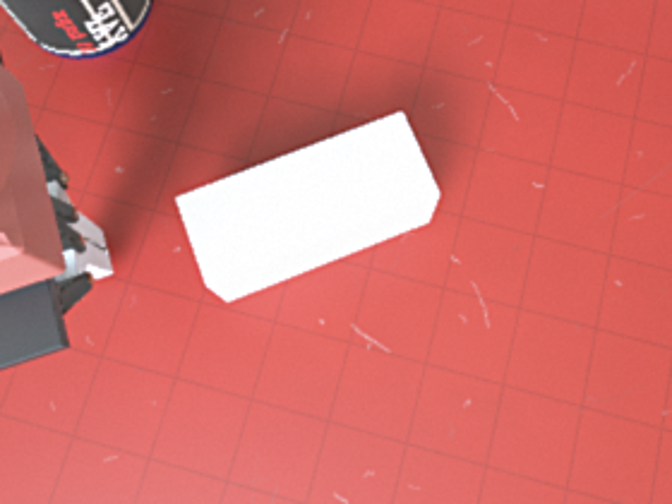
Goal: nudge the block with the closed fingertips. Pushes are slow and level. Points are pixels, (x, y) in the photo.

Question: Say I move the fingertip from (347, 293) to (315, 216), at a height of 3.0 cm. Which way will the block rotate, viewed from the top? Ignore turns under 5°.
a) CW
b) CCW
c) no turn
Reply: c
